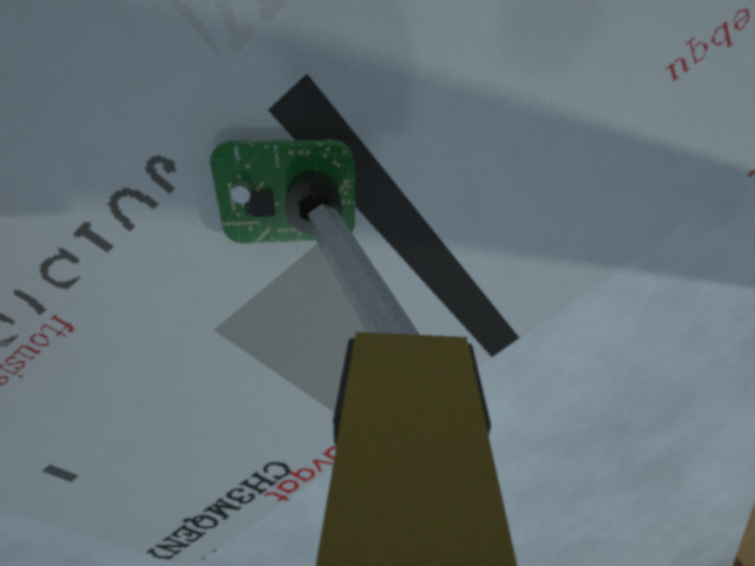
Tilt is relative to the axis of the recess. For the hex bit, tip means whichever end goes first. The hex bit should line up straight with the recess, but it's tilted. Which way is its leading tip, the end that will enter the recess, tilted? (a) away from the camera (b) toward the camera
b
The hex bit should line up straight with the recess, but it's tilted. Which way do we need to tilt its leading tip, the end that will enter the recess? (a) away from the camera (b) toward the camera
a
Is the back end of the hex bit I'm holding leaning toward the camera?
No.
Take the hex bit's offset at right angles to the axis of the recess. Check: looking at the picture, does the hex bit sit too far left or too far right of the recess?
Too far right
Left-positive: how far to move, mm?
2.3 mm
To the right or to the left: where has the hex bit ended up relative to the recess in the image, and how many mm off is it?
To the right, 2.3 mm
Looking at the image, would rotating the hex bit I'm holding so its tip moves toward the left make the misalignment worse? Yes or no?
Yes
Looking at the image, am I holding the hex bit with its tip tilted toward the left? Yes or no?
Yes
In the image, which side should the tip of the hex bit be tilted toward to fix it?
Right
